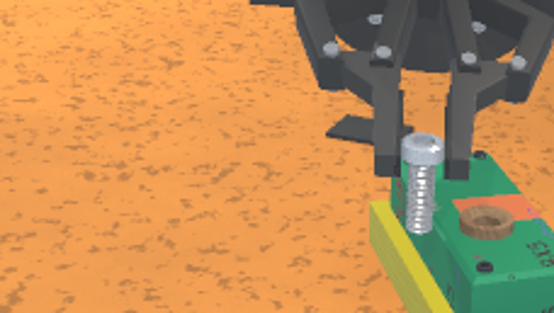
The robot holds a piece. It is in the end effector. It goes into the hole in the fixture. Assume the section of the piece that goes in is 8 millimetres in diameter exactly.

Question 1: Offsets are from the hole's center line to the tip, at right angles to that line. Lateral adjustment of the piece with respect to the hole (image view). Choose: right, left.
Right

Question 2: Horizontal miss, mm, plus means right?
-20.3 mm

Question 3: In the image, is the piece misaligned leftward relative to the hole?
Yes

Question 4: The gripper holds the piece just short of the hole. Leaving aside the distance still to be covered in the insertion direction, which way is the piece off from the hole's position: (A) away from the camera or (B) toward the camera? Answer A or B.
B

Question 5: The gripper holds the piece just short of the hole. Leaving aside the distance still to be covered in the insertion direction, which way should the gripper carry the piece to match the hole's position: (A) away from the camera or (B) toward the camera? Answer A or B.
A

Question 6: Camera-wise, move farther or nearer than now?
Farther
